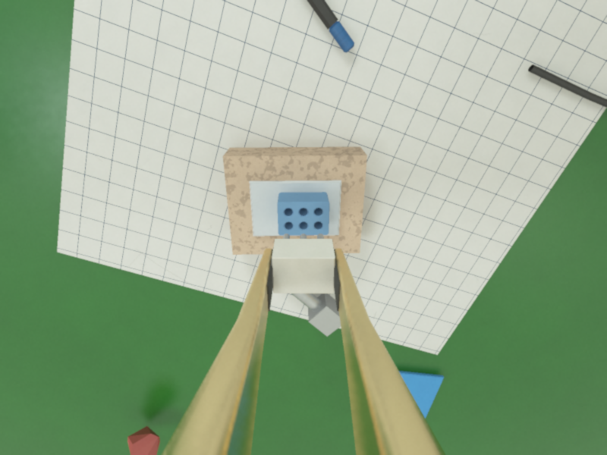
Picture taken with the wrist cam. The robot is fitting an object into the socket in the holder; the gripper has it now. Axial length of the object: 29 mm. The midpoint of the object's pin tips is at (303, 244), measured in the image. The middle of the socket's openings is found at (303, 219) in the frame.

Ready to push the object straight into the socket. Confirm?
No. Move the object 0.6 mm right and 2.8 mm closer to the camera. Then push it straight in.
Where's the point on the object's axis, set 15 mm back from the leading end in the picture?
(303, 259)
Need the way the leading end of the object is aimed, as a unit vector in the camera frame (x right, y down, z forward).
[0.00, -0.41, 0.91]
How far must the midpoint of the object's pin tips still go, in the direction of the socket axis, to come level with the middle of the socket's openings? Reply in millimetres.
23.2 mm
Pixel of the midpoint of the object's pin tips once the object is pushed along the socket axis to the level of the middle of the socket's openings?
(302, 224)
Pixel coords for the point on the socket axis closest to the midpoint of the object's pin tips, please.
(304, 238)
